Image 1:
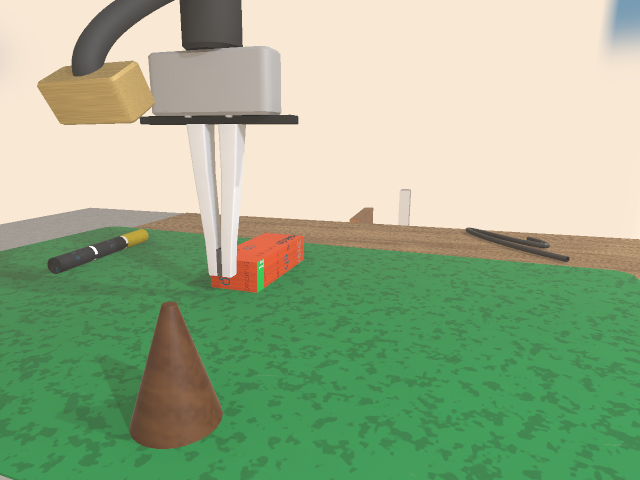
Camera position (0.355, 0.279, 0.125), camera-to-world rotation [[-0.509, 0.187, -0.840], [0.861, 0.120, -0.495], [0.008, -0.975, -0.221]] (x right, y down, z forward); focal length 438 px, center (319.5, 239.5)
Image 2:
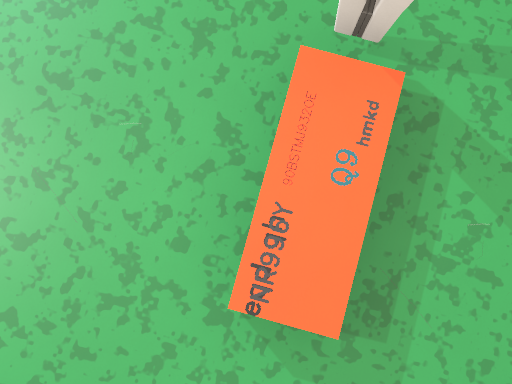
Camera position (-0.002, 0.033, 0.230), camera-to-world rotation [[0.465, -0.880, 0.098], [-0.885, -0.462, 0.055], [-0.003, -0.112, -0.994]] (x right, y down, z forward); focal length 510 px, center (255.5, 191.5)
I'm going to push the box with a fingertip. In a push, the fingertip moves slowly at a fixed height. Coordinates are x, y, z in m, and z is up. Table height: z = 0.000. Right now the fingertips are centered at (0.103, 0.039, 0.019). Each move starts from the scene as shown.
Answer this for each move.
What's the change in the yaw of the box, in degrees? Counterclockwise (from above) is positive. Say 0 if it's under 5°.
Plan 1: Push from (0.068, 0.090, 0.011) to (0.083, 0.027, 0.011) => -28
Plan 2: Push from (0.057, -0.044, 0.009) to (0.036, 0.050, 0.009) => 45
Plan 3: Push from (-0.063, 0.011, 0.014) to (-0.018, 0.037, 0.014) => -6
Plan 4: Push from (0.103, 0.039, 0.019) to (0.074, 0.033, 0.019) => 0
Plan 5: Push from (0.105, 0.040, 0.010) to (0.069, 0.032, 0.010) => 0
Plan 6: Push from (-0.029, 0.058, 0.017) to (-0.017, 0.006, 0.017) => 27
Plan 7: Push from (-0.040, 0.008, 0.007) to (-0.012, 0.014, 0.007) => 0
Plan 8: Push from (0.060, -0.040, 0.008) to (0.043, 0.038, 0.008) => 36
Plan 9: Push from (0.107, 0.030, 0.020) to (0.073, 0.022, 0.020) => 0
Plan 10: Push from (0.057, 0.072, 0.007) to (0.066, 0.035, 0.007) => -22
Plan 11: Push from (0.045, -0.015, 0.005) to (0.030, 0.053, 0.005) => 26
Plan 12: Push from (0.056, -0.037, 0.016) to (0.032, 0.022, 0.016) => 0
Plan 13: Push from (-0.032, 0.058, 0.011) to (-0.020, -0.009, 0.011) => 36
